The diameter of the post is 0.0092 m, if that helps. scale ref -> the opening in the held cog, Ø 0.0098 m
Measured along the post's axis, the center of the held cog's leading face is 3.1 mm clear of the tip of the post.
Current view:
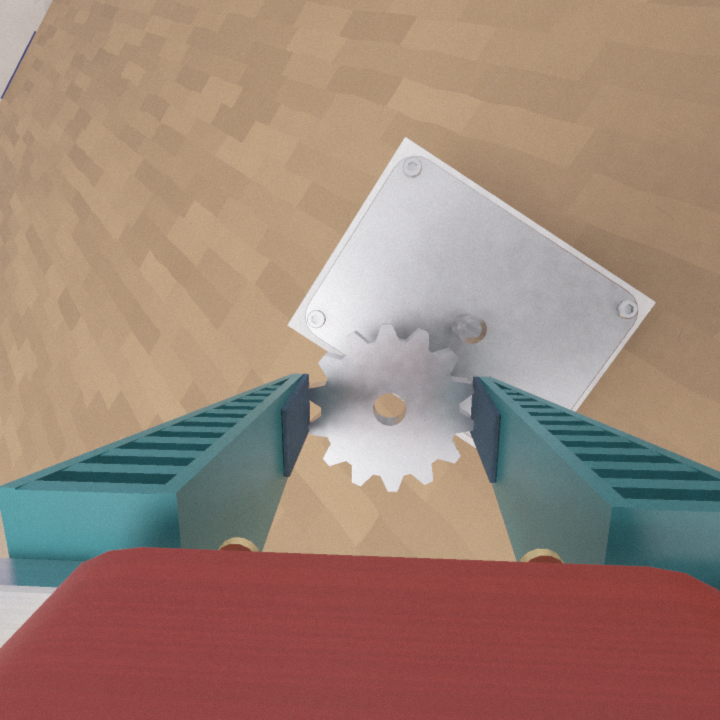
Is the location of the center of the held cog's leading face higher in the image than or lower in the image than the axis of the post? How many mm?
lower, 23 mm

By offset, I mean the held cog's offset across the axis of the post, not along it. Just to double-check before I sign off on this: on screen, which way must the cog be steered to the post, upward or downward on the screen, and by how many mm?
Upward, 23 mm

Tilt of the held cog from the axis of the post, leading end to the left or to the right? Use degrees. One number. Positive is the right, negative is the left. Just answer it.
0

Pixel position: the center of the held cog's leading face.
(389, 402)

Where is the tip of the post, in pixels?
(473, 329)

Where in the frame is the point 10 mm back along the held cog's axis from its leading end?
(389, 409)

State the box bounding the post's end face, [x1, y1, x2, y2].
[464, 321, 481, 338]

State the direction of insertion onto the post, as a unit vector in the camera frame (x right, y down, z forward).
[0.06, -0.12, 0.99]

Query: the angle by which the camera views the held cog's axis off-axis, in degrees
11°

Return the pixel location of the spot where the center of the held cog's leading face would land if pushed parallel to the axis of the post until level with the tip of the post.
(389, 400)

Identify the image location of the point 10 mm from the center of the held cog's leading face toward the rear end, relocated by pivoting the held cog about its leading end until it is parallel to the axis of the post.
(389, 409)

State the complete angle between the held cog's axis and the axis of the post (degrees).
0°
